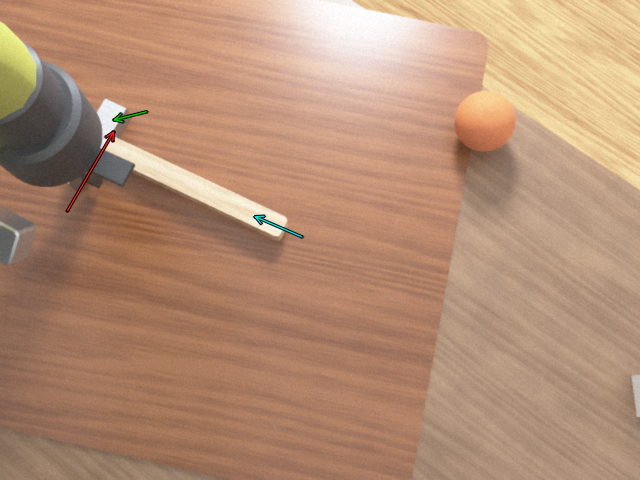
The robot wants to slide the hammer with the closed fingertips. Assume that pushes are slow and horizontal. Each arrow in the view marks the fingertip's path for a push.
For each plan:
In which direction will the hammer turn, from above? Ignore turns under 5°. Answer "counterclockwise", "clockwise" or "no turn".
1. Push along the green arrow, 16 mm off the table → counterclockwise
